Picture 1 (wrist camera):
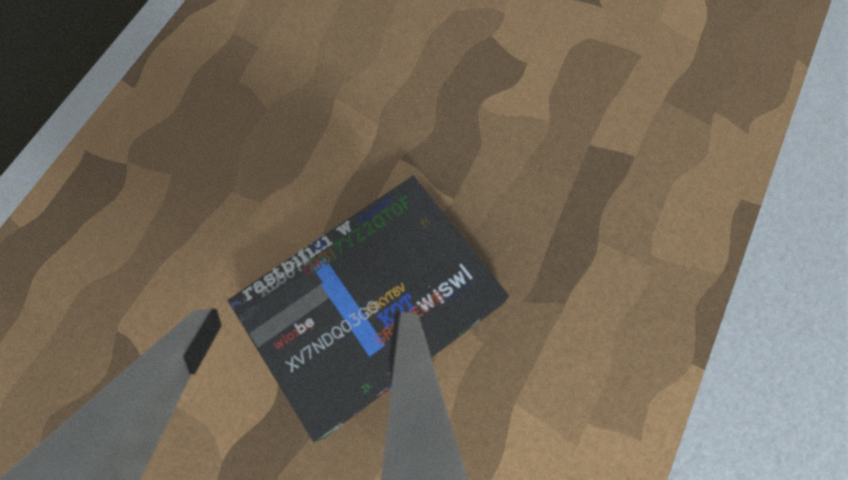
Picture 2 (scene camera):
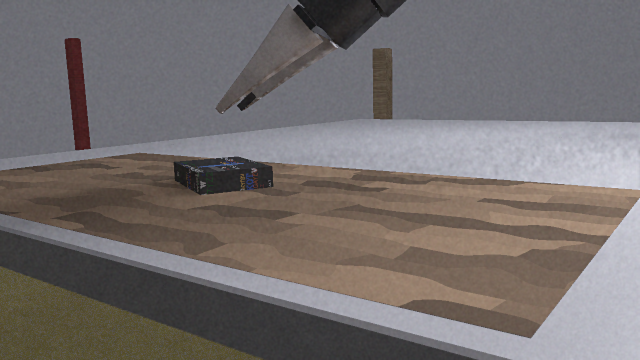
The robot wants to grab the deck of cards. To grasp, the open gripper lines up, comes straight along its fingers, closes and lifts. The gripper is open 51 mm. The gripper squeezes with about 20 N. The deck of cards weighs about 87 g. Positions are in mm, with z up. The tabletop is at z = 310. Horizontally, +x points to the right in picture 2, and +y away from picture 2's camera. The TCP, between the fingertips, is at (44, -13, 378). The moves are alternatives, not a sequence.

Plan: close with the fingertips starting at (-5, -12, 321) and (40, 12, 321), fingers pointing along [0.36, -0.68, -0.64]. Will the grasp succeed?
No.

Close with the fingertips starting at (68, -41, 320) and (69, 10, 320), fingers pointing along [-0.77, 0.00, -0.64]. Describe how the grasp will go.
It slips out as the fingers close.

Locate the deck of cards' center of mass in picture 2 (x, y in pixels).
(221, 173)
